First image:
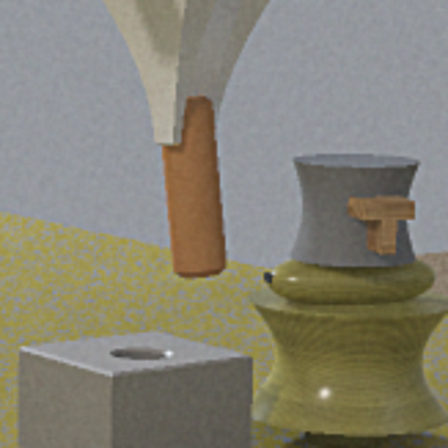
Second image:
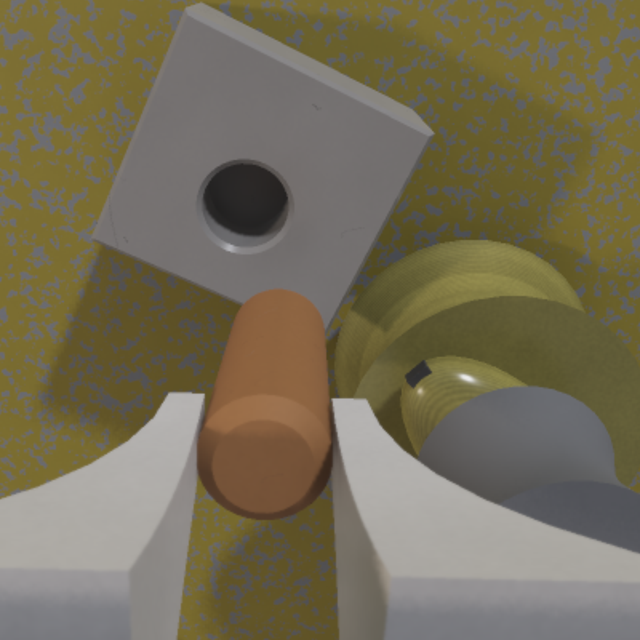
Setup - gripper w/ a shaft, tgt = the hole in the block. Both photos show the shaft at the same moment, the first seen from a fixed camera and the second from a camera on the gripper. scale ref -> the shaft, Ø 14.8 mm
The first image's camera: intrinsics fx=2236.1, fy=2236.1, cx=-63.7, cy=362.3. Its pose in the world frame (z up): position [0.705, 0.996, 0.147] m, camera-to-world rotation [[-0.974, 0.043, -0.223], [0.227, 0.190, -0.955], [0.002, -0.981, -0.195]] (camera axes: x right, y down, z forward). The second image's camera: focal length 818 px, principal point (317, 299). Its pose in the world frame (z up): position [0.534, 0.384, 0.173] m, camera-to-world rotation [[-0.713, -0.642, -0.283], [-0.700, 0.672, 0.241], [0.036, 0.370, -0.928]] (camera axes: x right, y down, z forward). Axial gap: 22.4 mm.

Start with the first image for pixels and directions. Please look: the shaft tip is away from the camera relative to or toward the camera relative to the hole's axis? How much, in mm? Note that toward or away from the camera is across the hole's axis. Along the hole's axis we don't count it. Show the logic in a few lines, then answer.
The first image: tip at (200, 275), hole at (141, 353)
The second image: tip at (279, 330), hole at (245, 207)
Let g be the gap along the axis, d the offset away from the first image's camera, and s the offset to the right in the first image
s ≈ 15.6 mm
In the first image it looks 21.7 mm out along the axis: 0.98 g + 0.19 d = 21.7
In the second image it looks 8.8 mm across the axis (right is positive): 0.79 d + 0.61 s = 8.8
Solving: g = 22.3 mm, d = -0.9 mm
=> toward, 0.9 mm
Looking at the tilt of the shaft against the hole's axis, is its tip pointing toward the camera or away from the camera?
toward
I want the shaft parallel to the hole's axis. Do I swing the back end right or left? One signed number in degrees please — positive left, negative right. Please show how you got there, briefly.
Tip at (200, 275)
30 mm back along its center line: (190, 166)
If it were straight, that would be at (203, 165)
The difference has a component of 12.5 px left
At about 3.72 px/mm, that's 12.5 / 3.72 = 3.4 mm
Its back end leans asin(3.4 / 30) = 7° that way, so its tip points right
=> -7
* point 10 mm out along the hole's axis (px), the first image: (142, 318)
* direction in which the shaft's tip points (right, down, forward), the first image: [0.11, 0.98, 0.15]
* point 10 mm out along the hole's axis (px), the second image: (242, 223)
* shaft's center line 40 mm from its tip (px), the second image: (267, 433)
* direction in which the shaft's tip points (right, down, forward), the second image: [-0.01, -0.26, 0.96]
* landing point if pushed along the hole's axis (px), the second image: (280, 281)
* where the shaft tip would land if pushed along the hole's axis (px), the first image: (198, 355)
